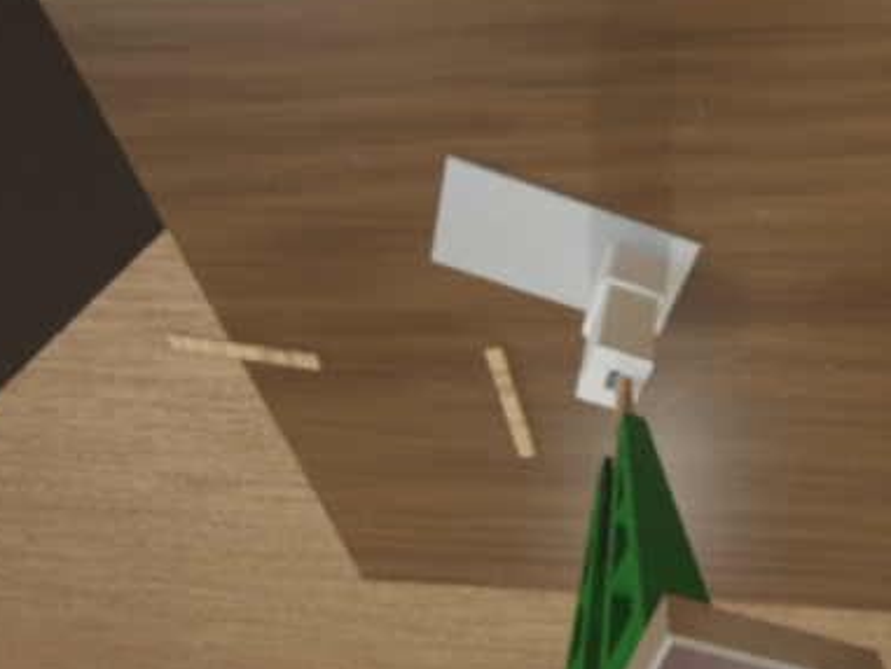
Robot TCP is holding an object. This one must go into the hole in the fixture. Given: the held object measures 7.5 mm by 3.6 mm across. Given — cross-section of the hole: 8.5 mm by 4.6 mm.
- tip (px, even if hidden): (623, 386)
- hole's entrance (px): (613, 380)
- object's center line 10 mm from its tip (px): (624, 402)
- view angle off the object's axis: 26.7 degrees
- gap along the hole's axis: 1.1 mm
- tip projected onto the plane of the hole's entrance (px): (624, 383)

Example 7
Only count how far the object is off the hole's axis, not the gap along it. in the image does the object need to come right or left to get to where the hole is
left

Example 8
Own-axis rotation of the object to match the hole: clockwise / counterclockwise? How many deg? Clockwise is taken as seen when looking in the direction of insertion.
Can't tell exactly from this view: probably between 5.0 degrees clockwise and 23.0 degrees counterclockwise. A closer look or another angle would help.

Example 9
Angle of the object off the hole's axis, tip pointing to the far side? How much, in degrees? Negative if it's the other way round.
16.4

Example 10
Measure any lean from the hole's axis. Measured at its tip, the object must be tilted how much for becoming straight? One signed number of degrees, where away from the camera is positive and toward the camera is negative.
-16.4°

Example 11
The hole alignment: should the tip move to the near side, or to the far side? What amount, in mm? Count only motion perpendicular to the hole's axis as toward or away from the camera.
near side, 0.6 mm

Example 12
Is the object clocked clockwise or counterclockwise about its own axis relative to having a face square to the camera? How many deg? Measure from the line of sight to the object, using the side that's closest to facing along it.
Hard to tell from this view: probably between 36.0 degrees clockwise and 8.0 degrees clockwise. A closer look or another angle would help.
